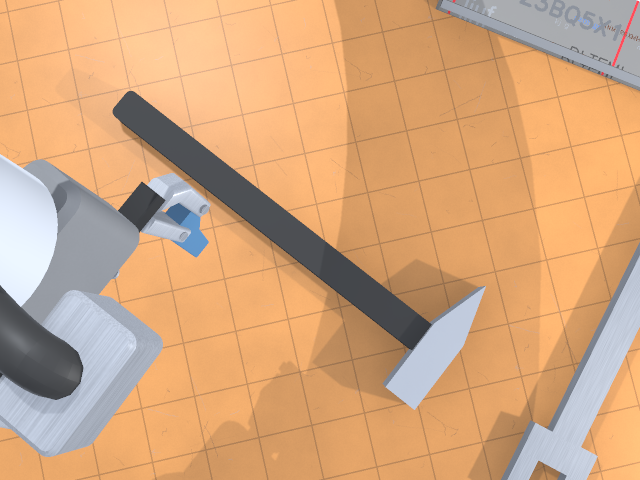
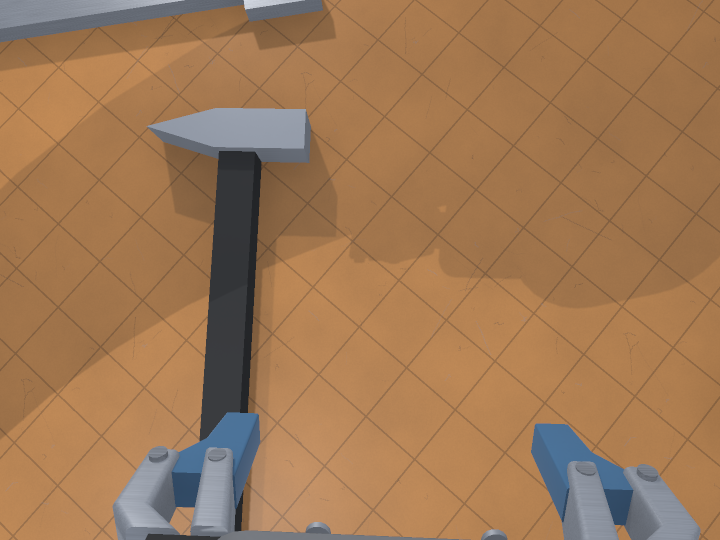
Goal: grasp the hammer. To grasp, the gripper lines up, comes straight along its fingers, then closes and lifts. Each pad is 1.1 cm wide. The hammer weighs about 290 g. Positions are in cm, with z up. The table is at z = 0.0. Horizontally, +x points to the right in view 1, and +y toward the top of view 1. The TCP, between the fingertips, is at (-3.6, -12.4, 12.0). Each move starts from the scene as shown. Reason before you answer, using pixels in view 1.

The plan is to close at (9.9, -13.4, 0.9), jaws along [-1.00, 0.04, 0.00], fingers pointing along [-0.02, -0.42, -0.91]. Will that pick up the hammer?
Open fingertips: (332, 331) and (463, 337)
Their height above the table: 0.9 cm
Way in: a finger hits the hammer at (469, 318).
Answer: No

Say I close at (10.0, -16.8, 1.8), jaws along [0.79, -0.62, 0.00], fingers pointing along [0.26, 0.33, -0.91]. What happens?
Open fingertips: (347, 349) and (455, 433)
Their height above the table: 1.8 cm
Way in: clear.
The fingers overlap it by 0.5 cm from their tips.
Width at the pads: 2.1 cm
Once gripped, the pads press on it head-on.
Weight: about 290 g
Center of mass: (406, 330)
The pads can hold that.
Answer: It's held firmly, and lifts cleanly.
